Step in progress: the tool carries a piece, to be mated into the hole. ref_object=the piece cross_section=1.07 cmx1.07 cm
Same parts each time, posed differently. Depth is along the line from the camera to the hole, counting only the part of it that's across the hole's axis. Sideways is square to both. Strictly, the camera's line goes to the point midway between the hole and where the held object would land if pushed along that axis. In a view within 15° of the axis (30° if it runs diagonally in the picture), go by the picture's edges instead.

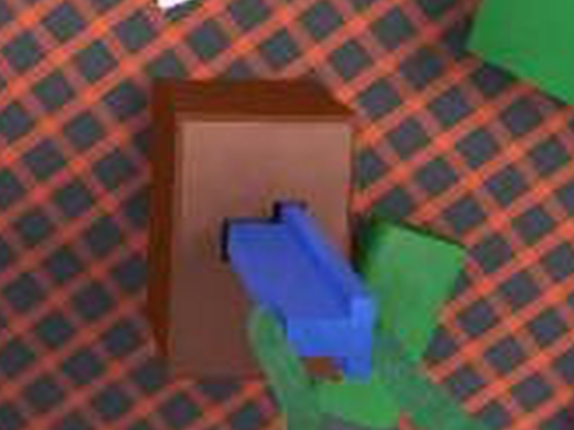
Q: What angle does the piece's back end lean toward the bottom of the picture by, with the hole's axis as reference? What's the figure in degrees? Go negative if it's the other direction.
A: 0
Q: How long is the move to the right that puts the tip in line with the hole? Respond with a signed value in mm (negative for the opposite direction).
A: 0.0
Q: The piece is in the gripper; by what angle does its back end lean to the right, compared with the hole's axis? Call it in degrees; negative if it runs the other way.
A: 0

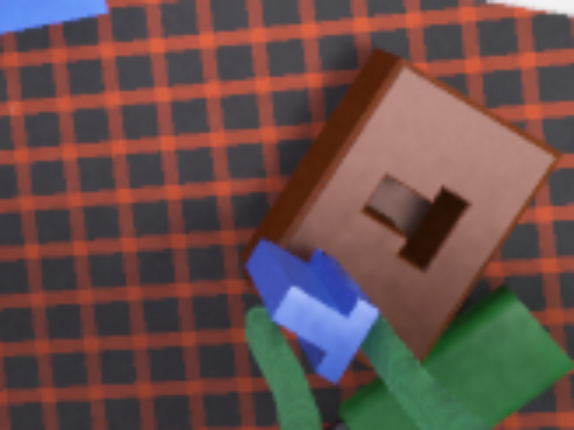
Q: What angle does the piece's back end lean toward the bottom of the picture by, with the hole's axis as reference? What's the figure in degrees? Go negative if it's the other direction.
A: -3
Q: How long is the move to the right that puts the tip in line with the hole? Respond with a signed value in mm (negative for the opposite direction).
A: 18.4
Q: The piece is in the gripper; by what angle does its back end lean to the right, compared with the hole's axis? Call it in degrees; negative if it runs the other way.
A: 2

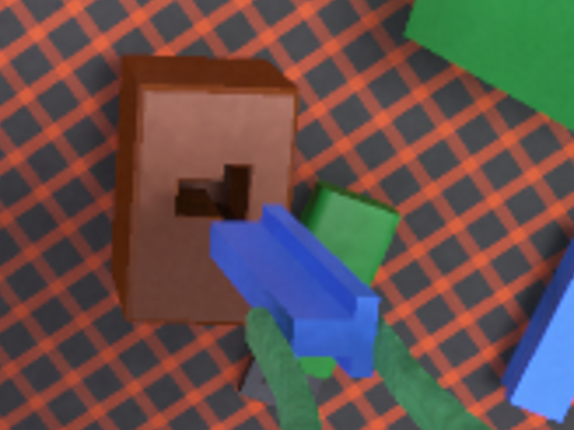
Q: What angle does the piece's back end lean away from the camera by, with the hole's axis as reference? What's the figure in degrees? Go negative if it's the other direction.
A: 3
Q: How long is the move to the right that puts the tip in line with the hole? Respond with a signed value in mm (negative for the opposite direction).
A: -1.0
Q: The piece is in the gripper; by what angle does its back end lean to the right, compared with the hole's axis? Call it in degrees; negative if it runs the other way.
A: 5

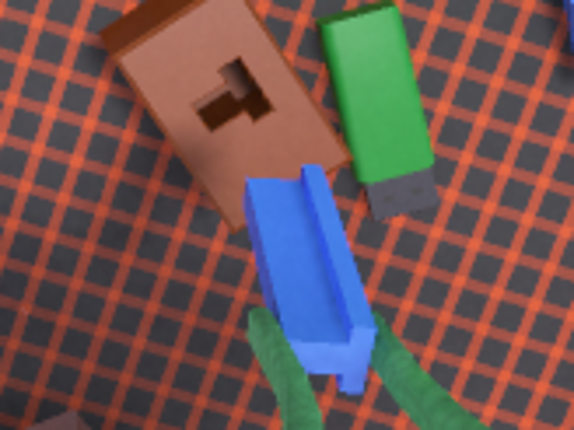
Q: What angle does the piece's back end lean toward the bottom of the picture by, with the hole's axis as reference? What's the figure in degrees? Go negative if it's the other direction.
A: 17
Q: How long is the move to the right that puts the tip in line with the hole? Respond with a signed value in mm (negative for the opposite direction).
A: 2.4
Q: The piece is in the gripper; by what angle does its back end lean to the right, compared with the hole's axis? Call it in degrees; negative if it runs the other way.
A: -3

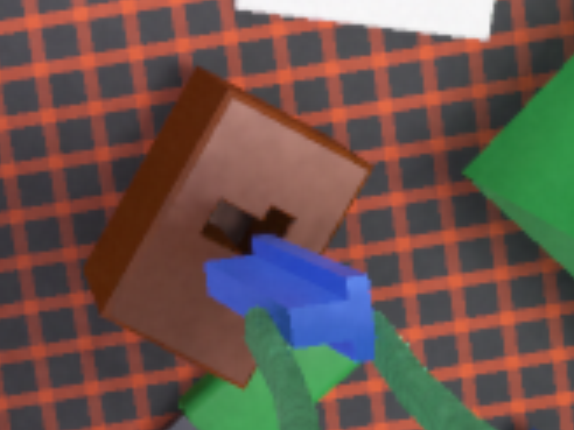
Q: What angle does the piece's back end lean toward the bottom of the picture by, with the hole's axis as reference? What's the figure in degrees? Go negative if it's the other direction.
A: -8
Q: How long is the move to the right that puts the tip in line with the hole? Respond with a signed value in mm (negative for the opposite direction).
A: 3.4
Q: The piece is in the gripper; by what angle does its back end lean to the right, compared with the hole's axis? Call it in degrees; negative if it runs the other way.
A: 5

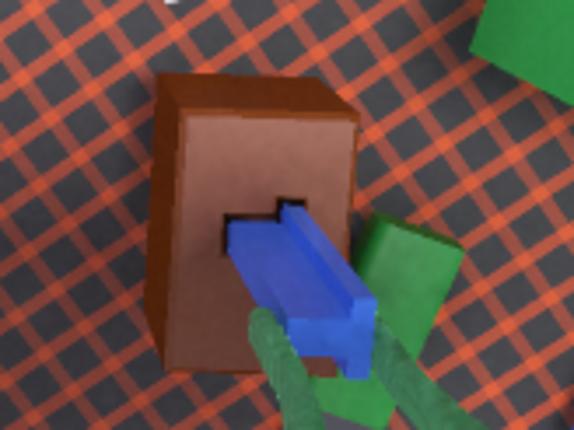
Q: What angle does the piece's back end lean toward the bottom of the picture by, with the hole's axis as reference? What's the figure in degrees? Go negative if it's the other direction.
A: 0
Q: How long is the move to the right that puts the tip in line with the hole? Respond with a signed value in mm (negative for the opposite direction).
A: 0.0
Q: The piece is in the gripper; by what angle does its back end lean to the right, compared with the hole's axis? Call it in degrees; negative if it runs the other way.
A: 0

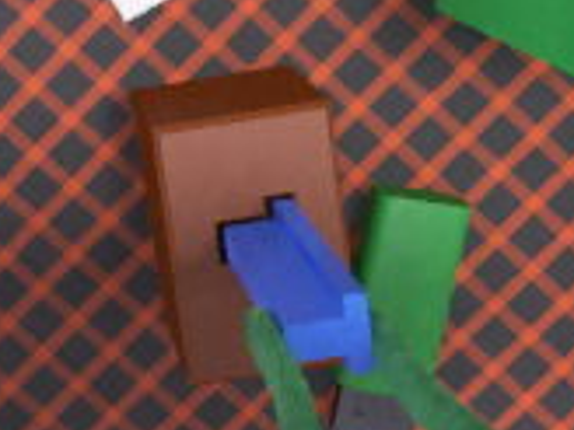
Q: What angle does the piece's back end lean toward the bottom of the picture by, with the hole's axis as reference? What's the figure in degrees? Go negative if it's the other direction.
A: 0
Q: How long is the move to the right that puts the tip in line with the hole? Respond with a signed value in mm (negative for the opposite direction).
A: -0.2
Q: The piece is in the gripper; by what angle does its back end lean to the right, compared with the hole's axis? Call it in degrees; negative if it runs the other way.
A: 0

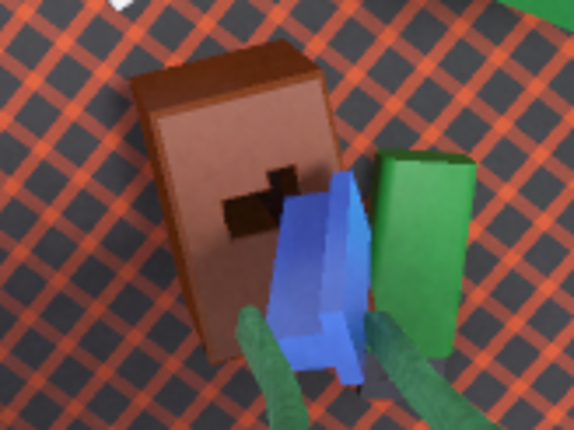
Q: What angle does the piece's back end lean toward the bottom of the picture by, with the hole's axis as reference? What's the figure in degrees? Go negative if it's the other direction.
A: 13
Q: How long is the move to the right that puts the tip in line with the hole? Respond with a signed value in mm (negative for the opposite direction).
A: -7.6
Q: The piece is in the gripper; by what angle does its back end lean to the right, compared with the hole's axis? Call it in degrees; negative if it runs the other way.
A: -17
